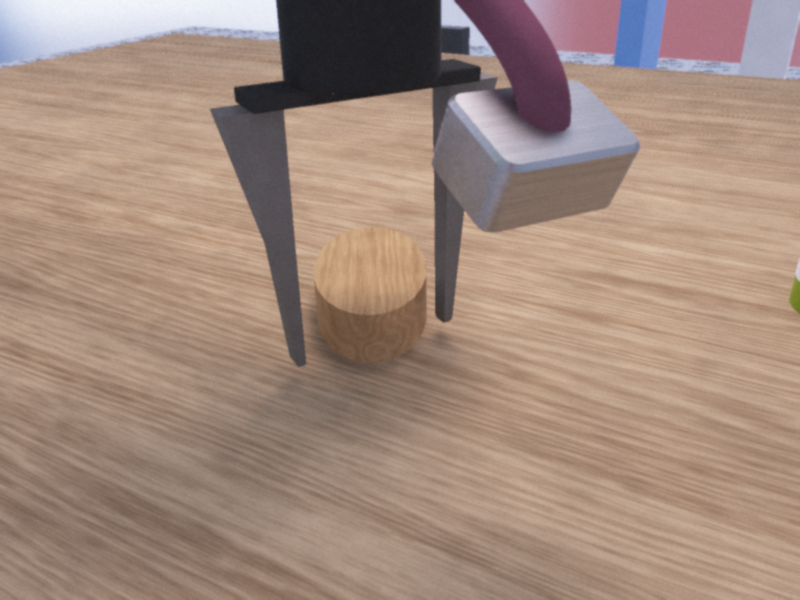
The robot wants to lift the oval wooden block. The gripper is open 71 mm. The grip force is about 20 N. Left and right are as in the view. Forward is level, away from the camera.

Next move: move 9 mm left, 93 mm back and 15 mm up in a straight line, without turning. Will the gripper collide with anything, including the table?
No
